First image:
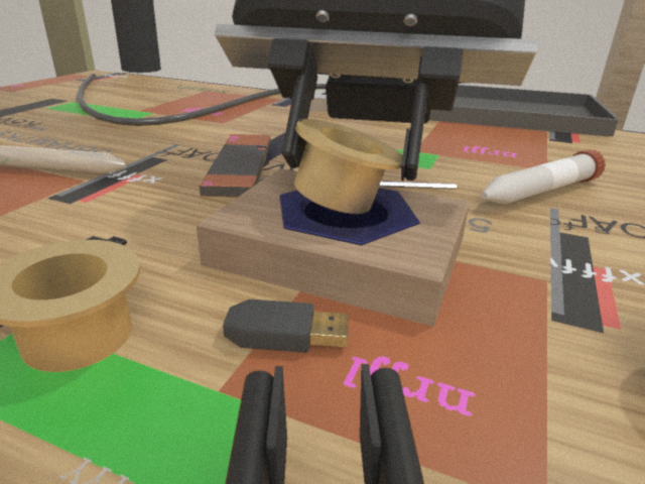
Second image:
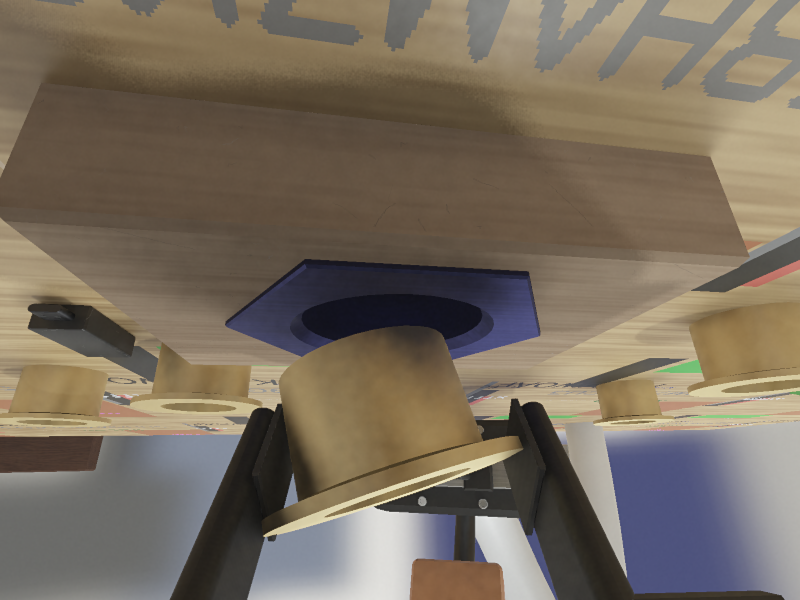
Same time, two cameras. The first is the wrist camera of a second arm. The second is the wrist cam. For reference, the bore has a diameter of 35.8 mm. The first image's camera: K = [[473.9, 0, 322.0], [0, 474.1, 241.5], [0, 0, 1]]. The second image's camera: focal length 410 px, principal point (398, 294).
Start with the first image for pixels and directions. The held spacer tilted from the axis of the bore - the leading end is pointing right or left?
Left

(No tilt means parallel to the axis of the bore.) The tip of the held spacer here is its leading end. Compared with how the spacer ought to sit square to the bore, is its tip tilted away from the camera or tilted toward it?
Toward it

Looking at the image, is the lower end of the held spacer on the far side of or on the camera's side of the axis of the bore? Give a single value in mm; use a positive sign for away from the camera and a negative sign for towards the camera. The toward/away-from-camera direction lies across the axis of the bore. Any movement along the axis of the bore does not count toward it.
-1

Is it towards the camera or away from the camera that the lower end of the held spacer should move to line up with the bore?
Away

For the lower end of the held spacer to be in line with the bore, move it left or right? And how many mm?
6 mm right
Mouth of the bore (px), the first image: (346, 207)
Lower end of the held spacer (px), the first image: (332, 194)
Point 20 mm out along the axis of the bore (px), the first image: (348, 162)
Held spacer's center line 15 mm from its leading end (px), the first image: (344, 160)
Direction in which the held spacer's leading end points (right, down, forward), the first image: [-0.31, 0.85, 0.43]
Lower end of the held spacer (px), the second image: (364, 366)
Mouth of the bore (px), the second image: (392, 332)
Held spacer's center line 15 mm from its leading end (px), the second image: (385, 442)
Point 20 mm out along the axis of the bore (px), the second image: (394, 437)
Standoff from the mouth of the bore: 6 mm
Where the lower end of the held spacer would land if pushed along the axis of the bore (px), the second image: (365, 336)
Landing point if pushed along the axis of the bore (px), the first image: (332, 207)
